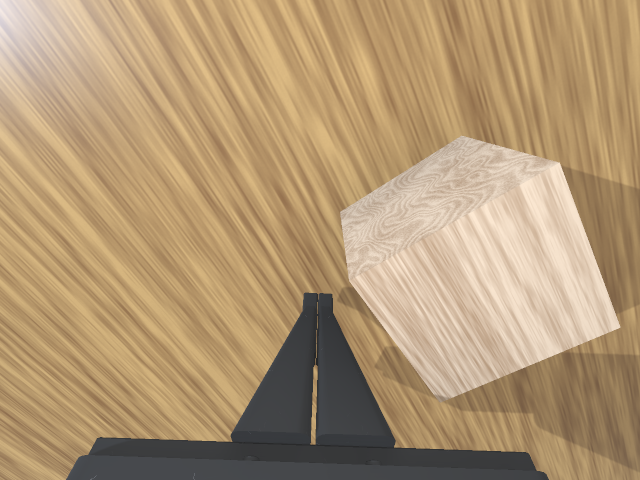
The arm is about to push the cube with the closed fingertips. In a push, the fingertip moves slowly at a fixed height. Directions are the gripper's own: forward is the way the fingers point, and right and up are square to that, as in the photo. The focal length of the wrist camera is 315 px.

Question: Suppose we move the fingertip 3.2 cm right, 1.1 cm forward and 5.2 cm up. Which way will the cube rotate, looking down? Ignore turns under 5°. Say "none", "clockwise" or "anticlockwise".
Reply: clockwise

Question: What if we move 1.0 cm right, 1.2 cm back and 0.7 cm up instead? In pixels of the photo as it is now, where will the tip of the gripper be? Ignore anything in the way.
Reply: [340, 310]

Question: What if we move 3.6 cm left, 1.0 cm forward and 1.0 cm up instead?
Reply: [243, 266]

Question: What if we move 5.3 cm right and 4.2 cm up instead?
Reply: [454, 231]

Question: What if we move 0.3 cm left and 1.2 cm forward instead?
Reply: [313, 282]

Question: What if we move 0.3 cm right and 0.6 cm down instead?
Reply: [322, 309]

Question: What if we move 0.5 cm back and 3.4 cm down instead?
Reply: [316, 352]

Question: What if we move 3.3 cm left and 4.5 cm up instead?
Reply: [235, 216]
